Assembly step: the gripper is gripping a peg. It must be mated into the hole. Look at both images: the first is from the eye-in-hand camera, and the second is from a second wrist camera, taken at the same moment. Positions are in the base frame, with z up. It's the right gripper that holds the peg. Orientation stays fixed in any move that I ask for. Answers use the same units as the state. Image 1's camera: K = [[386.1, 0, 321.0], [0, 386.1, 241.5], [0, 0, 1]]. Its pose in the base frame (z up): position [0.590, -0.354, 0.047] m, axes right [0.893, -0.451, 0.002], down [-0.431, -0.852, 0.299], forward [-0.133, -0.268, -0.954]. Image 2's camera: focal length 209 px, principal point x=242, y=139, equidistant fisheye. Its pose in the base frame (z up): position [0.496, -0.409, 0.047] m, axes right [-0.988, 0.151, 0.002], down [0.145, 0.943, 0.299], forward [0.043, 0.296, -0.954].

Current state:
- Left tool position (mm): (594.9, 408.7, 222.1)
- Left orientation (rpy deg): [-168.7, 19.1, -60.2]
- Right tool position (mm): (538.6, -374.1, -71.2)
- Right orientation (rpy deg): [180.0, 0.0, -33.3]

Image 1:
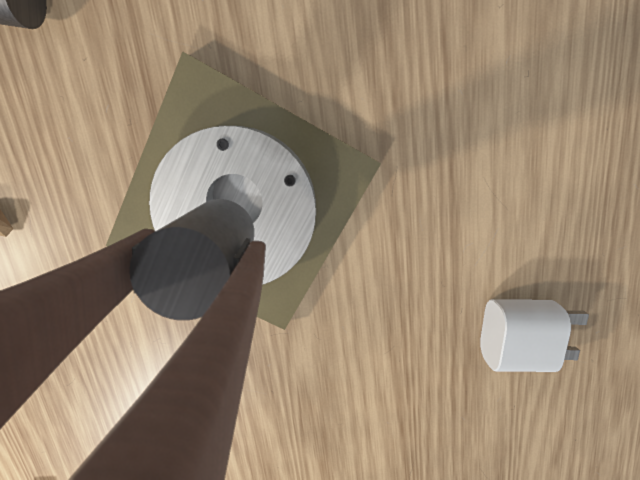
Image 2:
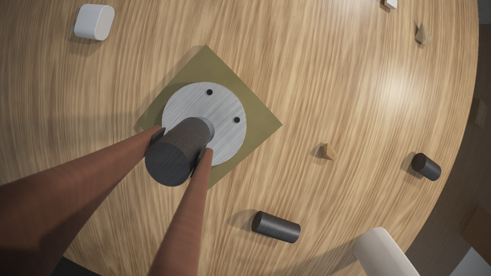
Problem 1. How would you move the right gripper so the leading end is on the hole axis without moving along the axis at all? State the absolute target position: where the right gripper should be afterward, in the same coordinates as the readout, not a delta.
(540.4, -368.6, -71.2)
